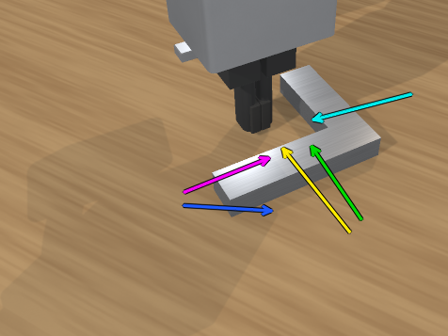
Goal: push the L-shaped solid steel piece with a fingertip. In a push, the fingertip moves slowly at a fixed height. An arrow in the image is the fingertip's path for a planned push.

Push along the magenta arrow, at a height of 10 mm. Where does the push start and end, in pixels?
From (184, 192) to (268, 158)

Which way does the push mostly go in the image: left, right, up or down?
right

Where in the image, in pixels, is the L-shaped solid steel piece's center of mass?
(306, 139)

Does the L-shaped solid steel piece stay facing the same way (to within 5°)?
Yes
